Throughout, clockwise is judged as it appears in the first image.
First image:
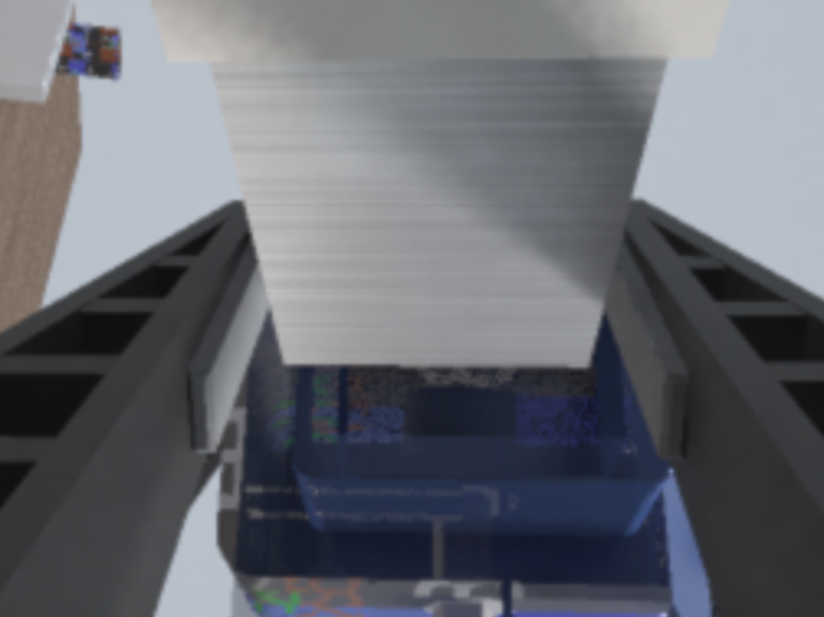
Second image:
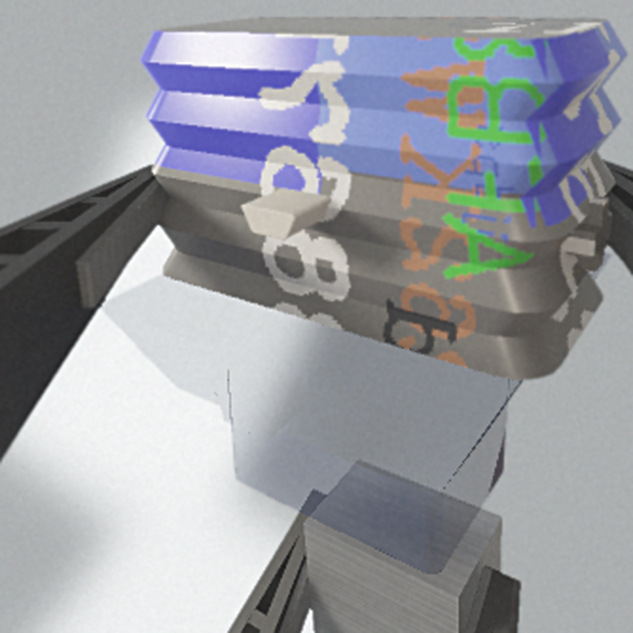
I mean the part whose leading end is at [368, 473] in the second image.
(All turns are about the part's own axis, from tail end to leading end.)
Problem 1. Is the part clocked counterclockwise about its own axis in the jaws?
yes

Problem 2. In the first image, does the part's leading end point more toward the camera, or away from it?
toward

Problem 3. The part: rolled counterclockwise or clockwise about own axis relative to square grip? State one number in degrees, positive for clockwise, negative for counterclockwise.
-30

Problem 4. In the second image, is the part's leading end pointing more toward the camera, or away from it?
away
